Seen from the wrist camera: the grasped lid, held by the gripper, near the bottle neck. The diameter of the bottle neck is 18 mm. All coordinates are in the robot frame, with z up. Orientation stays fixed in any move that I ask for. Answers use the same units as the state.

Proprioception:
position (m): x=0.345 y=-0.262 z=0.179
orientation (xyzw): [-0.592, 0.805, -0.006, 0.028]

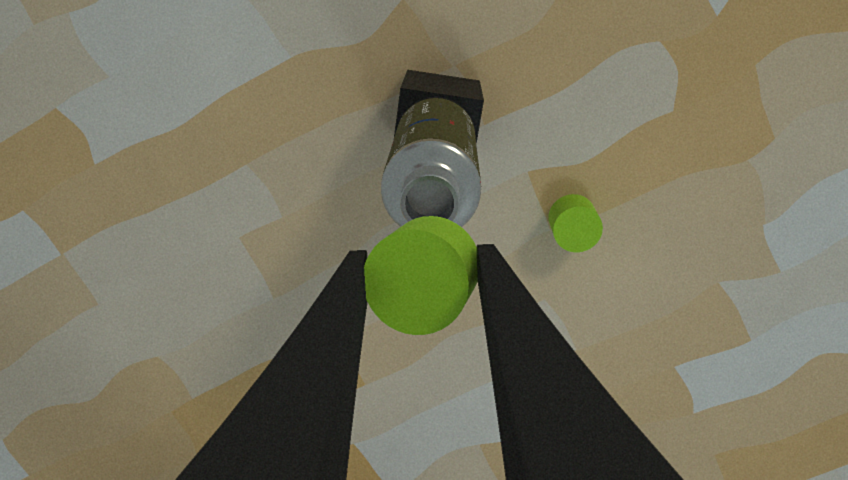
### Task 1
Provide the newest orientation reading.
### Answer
[-0.592, 0.805, -0.006, 0.028]
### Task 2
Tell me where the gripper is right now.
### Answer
x=0.345 y=-0.262 z=0.179
